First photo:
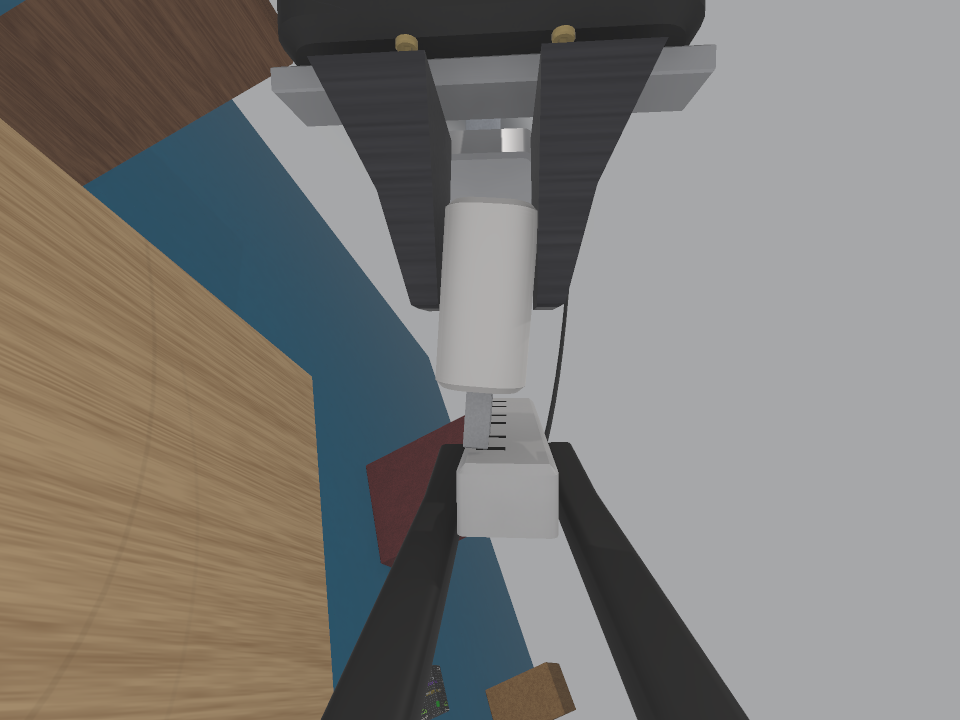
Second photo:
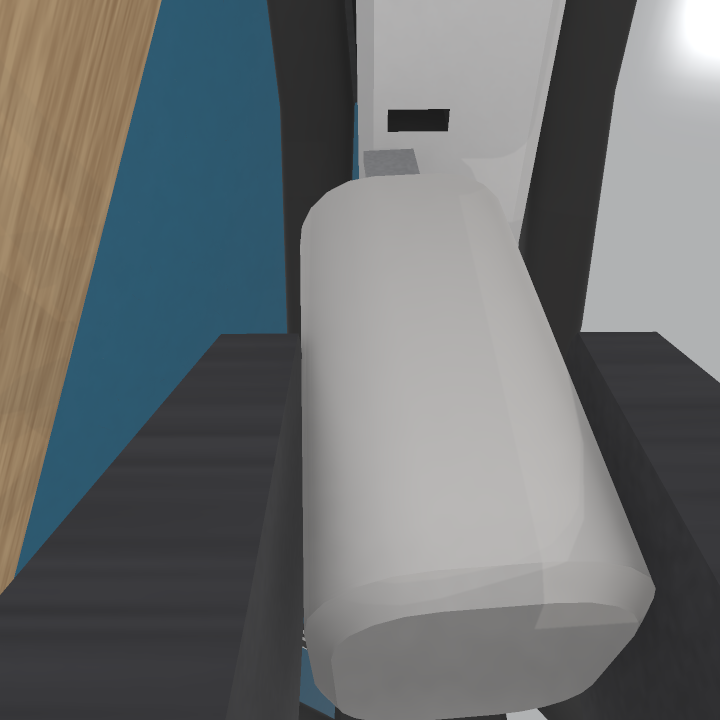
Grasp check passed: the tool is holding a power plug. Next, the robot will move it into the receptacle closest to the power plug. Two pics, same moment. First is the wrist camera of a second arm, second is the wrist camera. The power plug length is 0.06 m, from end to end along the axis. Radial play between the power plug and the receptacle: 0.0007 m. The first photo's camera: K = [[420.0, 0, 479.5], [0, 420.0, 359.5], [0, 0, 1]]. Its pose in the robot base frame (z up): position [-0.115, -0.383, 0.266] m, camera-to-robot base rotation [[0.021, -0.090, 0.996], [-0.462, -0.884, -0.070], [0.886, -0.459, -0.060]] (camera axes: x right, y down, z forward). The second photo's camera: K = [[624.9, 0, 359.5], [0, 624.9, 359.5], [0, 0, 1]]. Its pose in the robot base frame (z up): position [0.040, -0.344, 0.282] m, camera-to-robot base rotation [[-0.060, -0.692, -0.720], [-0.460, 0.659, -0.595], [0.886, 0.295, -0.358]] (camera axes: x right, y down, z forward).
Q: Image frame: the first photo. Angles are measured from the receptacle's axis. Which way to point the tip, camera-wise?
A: Toward the camera.
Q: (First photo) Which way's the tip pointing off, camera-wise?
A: Away from the camera.
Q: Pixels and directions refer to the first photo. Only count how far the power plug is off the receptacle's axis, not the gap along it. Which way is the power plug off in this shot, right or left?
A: It's off to the left.
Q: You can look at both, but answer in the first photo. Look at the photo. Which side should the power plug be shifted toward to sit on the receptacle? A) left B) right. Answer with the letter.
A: B
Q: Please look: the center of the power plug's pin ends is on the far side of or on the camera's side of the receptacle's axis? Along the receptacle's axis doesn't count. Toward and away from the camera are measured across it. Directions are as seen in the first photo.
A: camera's side
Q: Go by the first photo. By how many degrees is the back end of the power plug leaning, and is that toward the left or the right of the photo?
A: 4°, toward the right.
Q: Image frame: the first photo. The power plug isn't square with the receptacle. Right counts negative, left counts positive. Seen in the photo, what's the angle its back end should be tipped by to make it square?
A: 4°
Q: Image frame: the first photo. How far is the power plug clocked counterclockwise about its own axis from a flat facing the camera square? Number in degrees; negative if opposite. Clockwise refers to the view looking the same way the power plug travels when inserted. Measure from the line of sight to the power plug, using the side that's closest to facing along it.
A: -3
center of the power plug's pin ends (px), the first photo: (477,440)
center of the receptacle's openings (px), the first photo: (491,442)
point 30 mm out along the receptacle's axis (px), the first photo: (491,333)
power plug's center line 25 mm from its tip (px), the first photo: (483,347)
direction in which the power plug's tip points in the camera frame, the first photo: [-0.07, 0.99, 0.11]
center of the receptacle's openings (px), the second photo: (415,167)
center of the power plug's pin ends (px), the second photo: (387,197)
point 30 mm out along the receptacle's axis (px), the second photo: (432,317)
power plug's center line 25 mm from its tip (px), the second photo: (410,326)
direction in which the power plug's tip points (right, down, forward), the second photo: [-0.07, -0.73, 0.68]
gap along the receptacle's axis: 1.3 mm
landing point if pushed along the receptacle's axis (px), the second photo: (386,192)
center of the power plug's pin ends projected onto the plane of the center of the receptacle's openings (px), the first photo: (477,445)
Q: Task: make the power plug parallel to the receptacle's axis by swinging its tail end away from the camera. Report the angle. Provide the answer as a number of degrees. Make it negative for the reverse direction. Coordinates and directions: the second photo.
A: -3
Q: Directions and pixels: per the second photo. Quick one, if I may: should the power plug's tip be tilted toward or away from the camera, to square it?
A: Away
